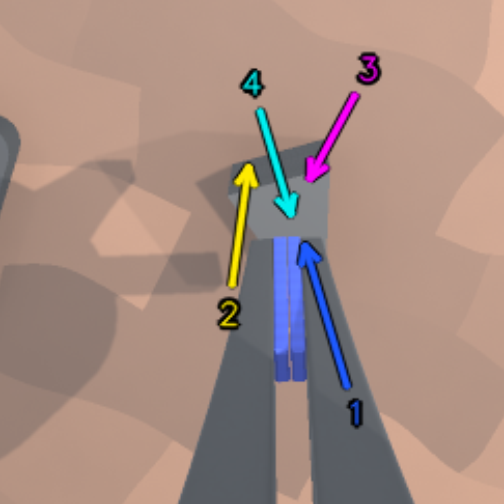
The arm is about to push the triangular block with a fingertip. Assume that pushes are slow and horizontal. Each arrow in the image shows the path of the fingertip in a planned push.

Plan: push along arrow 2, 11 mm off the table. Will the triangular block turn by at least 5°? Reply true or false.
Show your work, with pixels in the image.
The push goes from [232, 284] to [248, 167].
In the image, it goes mostly up.
The center of mass is at [292, 214].
The push's line passes left of the center of mass.
Pushing up, left of the center of mass, turns it clockwise.
Answer: true
